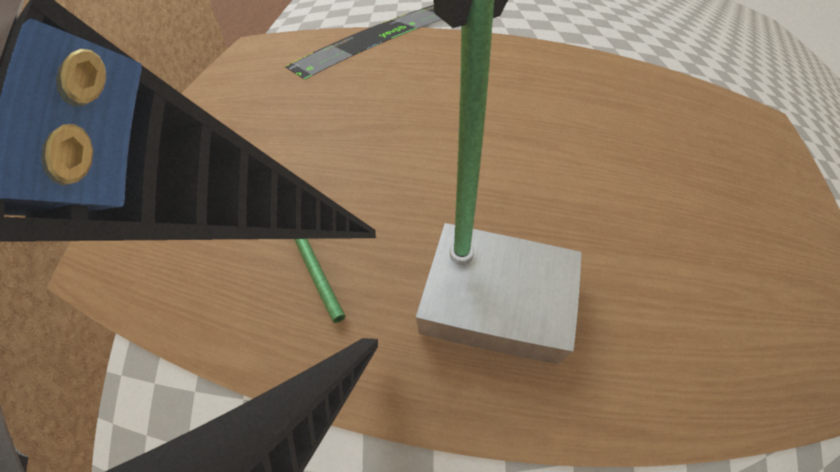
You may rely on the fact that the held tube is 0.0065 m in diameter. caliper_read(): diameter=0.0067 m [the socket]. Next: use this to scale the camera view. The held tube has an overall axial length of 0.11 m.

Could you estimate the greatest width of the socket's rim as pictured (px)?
16 px
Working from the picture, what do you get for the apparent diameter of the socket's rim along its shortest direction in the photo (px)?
14 px
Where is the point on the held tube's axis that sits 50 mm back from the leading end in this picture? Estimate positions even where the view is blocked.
[469, 150]
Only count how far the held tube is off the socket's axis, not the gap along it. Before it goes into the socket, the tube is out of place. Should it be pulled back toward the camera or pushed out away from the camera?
Pushed out
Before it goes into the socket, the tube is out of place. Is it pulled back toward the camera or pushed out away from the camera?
Pulled back
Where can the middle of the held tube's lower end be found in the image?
[462, 248]
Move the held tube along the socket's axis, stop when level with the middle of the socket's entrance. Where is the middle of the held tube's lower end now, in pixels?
[461, 259]
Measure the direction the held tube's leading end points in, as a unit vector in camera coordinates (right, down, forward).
[0.05, 0.55, 0.83]
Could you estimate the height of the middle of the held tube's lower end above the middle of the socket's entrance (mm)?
8.4 mm
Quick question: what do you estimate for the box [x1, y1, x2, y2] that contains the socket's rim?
[453, 243, 470, 257]
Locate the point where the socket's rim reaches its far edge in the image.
[462, 243]
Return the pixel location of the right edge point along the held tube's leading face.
[470, 249]
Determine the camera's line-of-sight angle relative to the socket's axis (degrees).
32 degrees
